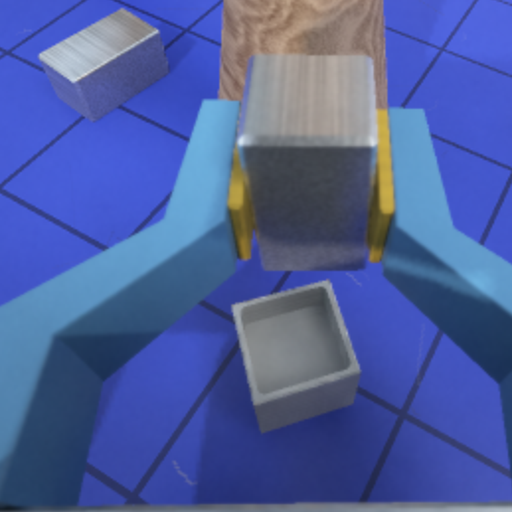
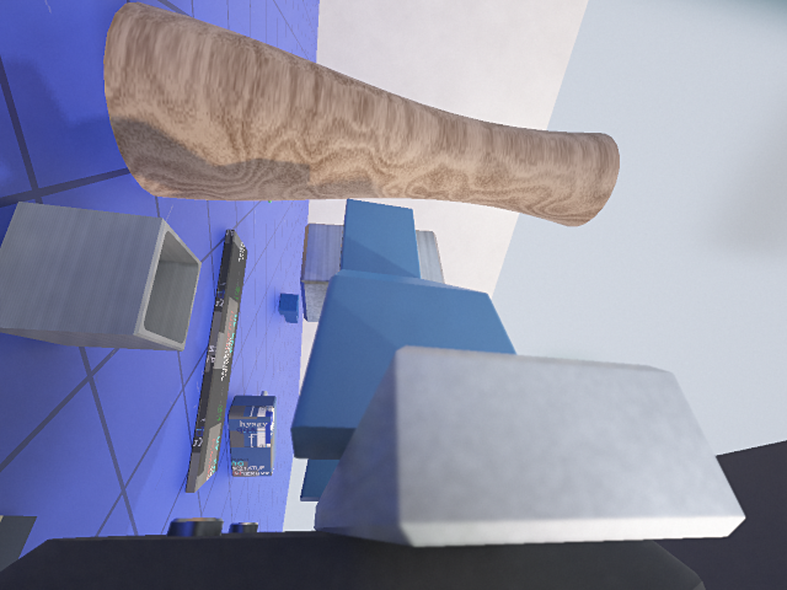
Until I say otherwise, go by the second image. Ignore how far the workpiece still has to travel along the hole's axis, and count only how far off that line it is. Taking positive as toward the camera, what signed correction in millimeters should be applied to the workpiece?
+8 mm
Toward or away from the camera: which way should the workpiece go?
Toward the camera
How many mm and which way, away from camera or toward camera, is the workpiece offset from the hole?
8 mm away from the camera.
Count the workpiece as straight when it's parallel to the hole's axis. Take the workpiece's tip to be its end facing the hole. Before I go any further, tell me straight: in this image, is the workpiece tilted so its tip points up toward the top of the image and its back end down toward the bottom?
No
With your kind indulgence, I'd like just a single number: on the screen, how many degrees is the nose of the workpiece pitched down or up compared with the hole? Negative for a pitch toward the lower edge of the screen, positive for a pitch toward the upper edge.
-3.1°
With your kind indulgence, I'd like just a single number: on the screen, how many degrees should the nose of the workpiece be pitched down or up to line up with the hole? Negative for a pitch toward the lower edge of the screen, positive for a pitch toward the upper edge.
+3.1°
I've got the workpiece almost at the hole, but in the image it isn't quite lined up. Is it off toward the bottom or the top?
top
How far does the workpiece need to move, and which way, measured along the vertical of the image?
6 mm toward the bottom
